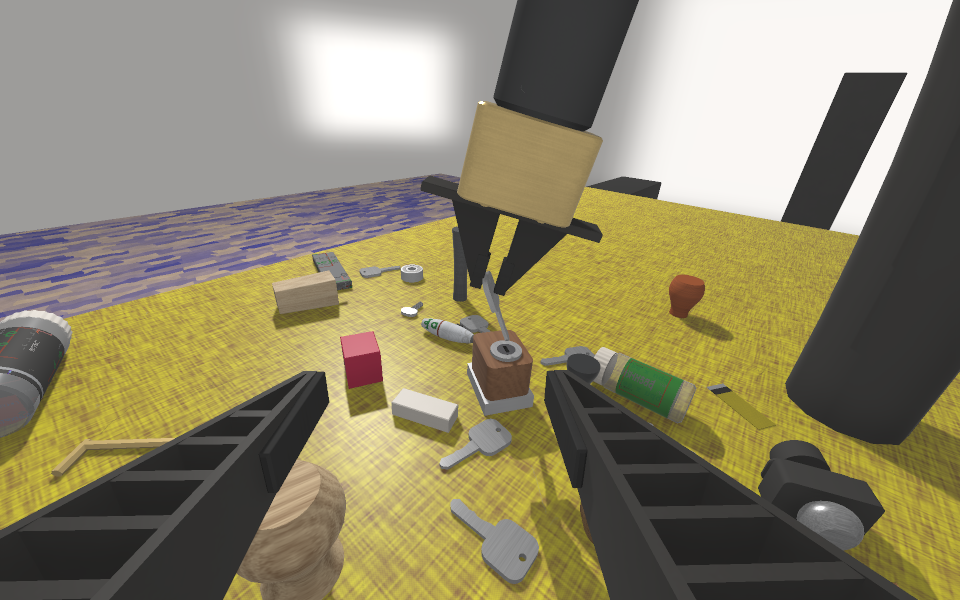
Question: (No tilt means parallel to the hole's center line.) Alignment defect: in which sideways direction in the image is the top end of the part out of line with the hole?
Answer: Left
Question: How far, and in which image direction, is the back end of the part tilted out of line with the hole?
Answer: 21° to the left
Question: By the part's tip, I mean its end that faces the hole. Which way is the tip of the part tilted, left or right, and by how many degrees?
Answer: Right, 21 degrees
